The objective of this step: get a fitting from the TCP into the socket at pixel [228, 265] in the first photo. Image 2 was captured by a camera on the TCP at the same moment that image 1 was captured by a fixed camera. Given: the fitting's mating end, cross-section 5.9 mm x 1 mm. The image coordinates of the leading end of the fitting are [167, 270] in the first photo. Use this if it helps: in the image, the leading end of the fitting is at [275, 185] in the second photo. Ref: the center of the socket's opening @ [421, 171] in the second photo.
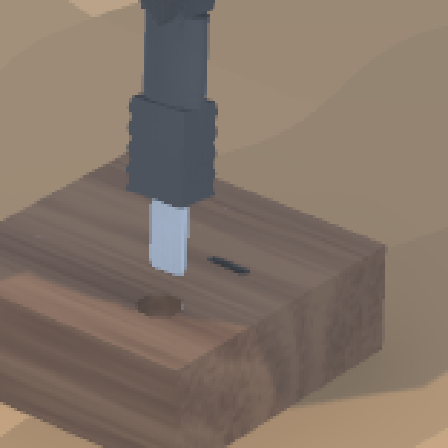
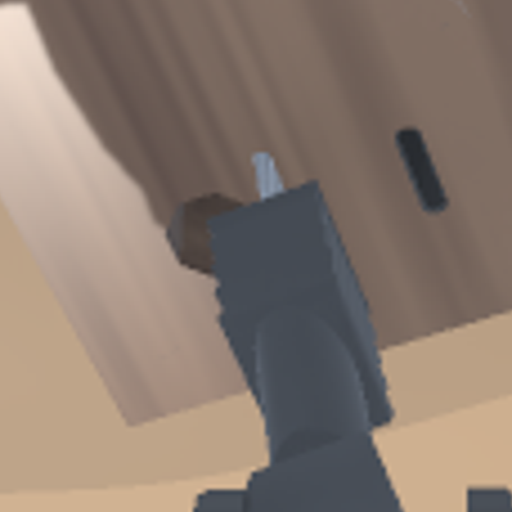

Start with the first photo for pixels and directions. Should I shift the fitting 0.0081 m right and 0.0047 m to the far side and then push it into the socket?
Not yet. Tilt the fitting's tail end 7 degrees to the near side, pivoting on its tip. Then make that move, and push it straight in.
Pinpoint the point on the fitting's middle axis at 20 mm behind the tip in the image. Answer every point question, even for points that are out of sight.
[172, 128]
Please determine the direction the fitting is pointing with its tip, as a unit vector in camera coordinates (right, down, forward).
[-0.06, 0.94, 0.34]
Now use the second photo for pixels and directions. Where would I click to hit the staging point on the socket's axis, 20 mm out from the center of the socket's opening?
[436, 353]
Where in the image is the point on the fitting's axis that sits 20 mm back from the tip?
[303, 342]
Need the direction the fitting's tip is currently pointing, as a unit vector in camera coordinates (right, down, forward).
[-0.17, -0.58, 0.80]
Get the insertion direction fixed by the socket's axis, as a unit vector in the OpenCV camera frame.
[-0.08, -0.66, 0.75]
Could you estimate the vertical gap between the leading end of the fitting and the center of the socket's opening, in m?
0.0018 m
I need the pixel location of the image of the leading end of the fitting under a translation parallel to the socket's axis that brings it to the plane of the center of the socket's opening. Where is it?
[275, 170]
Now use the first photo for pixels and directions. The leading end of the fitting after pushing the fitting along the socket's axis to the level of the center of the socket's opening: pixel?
[167, 282]
